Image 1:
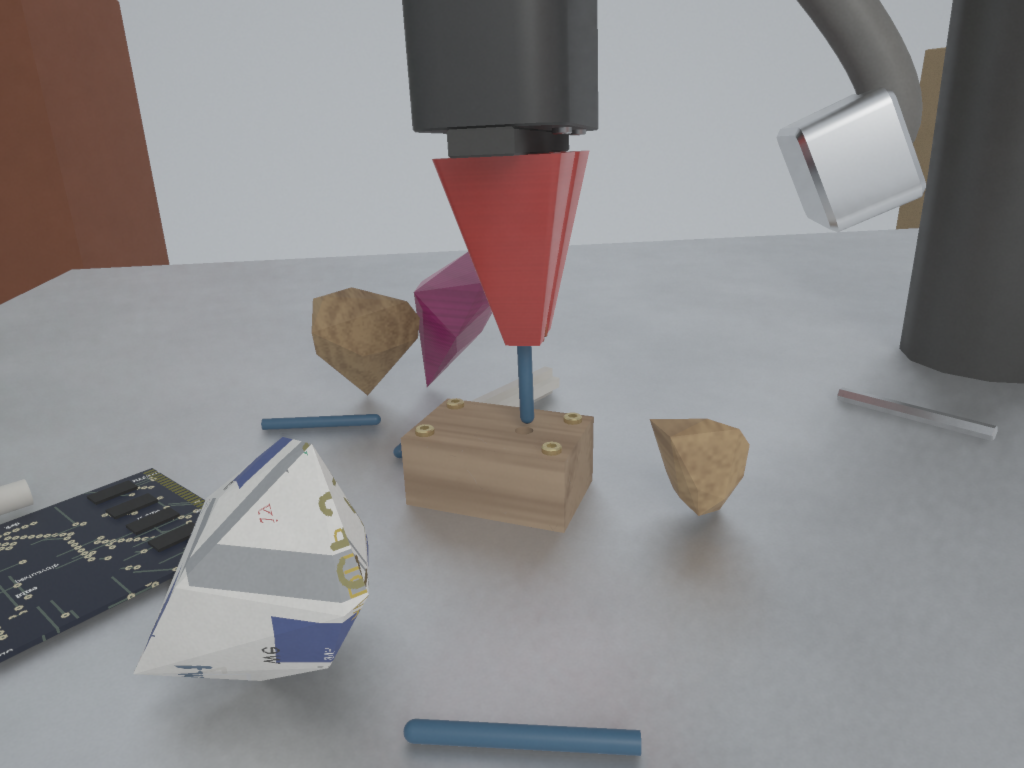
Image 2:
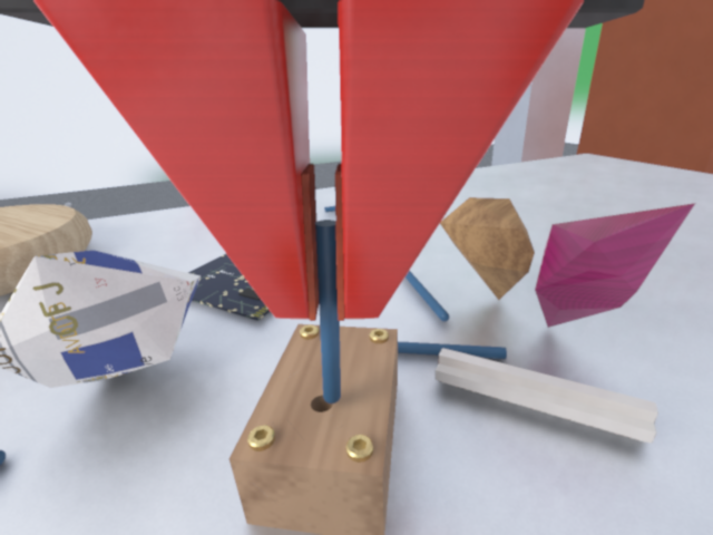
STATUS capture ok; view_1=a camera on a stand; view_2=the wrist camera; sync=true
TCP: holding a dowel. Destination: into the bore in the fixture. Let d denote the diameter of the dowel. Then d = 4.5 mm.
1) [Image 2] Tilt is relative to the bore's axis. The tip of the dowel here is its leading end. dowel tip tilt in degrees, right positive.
-2.8
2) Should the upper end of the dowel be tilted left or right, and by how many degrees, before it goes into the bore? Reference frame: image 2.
Left, 2.8 degrees
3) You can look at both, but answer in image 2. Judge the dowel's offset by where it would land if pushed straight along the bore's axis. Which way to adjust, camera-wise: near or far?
Far.
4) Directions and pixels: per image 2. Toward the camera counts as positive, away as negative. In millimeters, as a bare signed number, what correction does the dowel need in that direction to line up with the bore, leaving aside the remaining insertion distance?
-1.0
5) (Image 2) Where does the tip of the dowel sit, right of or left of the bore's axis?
right
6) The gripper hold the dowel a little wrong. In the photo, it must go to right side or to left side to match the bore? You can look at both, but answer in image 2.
Left side
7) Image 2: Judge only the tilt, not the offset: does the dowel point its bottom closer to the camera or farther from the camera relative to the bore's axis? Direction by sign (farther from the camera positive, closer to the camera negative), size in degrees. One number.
-1.5
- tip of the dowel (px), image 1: [527, 423]
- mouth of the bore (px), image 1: [524, 430]
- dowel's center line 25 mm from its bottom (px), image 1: [524, 346]
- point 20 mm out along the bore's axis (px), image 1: [522, 370]
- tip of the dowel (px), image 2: [332, 401]
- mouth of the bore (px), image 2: [321, 403]
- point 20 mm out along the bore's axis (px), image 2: [314, 338]
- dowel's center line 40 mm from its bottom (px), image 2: [327, 252]
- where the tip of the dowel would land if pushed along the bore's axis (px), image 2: [332, 405]
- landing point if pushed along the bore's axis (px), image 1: [527, 427]
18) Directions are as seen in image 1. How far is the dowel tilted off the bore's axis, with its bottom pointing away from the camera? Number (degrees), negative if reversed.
-2.9
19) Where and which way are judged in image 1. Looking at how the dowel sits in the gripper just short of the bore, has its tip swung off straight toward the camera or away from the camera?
Its tip has swung 2.9° toward the camera.
